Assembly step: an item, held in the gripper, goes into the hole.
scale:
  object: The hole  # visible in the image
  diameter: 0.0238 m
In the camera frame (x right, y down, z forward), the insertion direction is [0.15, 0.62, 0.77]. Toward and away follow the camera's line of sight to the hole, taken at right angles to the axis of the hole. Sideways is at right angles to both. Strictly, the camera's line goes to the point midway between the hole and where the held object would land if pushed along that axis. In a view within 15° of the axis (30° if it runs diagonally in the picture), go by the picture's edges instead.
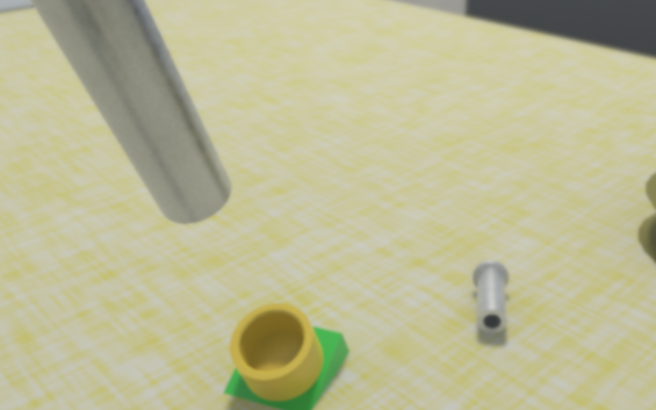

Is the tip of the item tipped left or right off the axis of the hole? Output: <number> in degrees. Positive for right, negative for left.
0
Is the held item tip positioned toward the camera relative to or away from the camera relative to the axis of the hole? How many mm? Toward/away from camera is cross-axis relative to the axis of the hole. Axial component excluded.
Toward, 5 mm
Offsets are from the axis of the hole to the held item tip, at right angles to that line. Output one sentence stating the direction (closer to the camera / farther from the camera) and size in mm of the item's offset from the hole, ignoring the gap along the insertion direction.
The item is 5 mm closer to the camera.
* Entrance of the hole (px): x=270, y=340
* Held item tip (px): x=195, y=194
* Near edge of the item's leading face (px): x=208, y=217
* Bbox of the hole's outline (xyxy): [238, 311, 303, 370]
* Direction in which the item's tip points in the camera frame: [0.15, 0.62, 0.77]
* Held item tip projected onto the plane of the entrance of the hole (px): x=279, y=348
